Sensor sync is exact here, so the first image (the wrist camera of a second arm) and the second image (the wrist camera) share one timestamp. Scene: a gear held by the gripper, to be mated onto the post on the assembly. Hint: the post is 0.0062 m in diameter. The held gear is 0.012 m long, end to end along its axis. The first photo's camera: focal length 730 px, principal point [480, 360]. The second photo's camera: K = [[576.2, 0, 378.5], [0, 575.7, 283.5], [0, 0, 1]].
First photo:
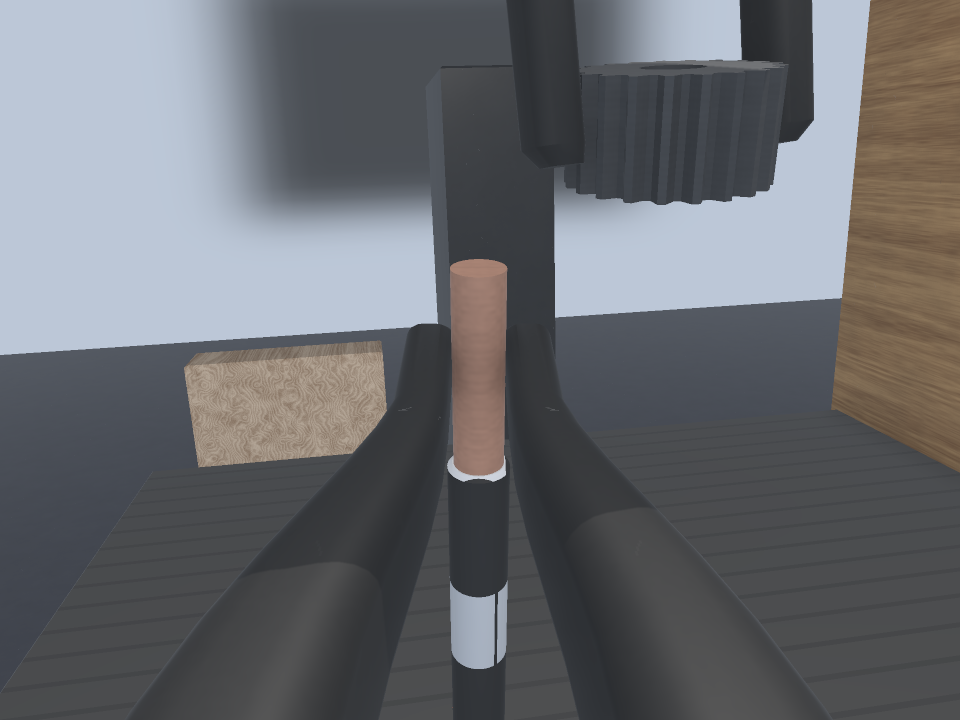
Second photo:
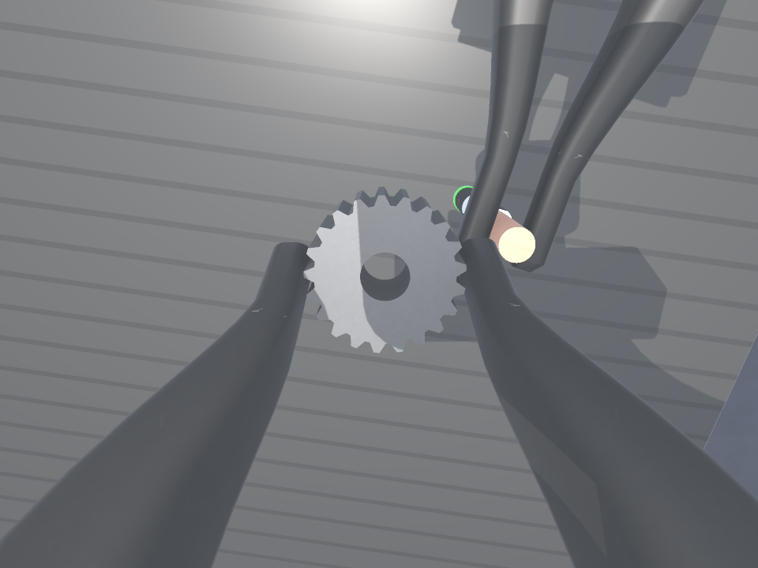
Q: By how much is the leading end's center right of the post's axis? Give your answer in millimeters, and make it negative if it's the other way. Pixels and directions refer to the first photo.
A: 19.9
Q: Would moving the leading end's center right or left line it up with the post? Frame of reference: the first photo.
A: left
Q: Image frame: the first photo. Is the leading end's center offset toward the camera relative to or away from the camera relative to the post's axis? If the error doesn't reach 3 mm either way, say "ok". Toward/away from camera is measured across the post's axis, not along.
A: away
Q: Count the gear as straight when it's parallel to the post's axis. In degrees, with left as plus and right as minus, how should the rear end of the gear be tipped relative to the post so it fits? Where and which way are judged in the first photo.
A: -2.4°
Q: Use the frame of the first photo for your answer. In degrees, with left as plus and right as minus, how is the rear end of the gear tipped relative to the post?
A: +2.4°
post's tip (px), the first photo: [478, 267]
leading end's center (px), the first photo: [665, 181]
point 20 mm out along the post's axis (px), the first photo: [478, 69]
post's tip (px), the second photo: [517, 245]
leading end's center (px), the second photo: [384, 258]
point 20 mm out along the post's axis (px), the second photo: [544, 270]
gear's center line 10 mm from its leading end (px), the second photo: [385, 273]
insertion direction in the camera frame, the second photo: [0.04, -0.24, 0.97]
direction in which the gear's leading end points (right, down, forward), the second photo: [0.00, -0.26, 0.97]
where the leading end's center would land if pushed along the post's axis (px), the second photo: [386, 249]
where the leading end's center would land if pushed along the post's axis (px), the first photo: [658, 247]
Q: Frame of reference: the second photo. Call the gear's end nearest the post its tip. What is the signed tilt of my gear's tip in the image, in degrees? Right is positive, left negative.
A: -2.1°
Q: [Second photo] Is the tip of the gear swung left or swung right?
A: It's swung left.
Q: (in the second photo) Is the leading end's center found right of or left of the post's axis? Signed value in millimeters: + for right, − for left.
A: -22.3
